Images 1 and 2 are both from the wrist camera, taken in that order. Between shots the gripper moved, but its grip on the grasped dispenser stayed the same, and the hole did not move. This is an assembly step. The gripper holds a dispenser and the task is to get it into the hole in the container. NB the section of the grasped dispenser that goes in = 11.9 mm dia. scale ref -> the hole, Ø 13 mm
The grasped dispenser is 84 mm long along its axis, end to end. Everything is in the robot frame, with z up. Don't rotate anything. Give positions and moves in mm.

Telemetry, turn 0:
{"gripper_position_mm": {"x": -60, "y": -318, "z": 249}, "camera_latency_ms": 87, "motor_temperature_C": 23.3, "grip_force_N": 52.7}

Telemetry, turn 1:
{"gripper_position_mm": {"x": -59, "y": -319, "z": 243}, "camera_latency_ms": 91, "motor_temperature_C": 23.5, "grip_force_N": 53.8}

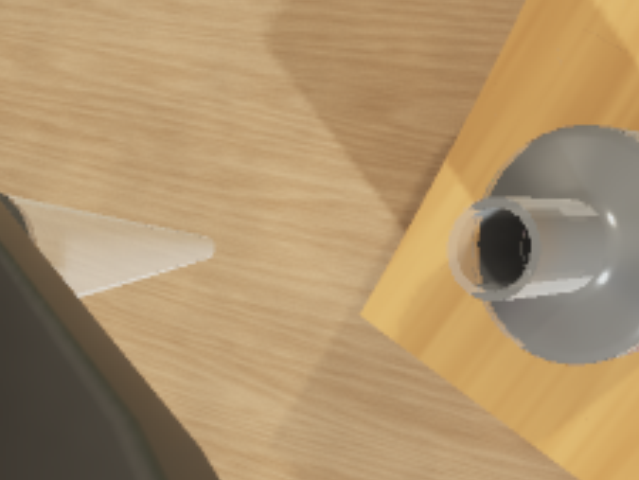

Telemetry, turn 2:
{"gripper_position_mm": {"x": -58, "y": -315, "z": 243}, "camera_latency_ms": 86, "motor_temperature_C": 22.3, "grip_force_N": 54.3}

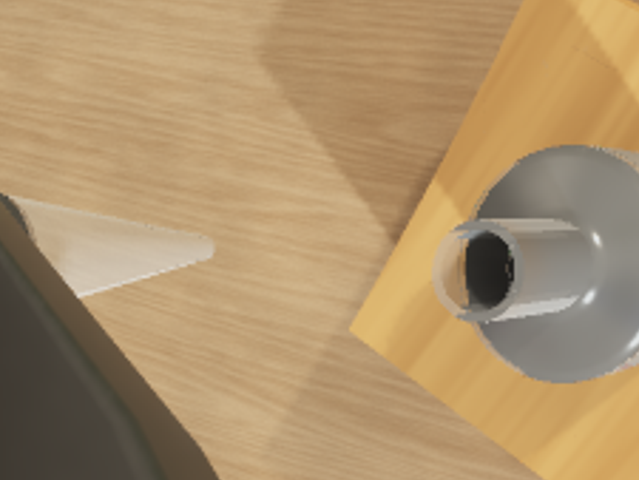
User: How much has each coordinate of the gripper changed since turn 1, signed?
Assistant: {"x": 1, "y": 4, "z": 0}
